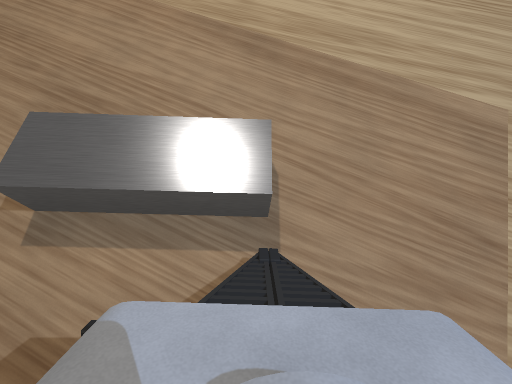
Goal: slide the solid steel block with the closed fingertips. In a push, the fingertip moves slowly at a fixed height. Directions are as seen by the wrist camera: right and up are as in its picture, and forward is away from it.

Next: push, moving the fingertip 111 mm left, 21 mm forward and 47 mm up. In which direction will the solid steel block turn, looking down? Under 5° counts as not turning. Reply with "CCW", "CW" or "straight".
CW

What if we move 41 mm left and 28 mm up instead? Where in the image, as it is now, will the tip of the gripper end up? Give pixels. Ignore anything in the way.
(197, 211)

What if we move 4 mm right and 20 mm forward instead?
(273, 250)
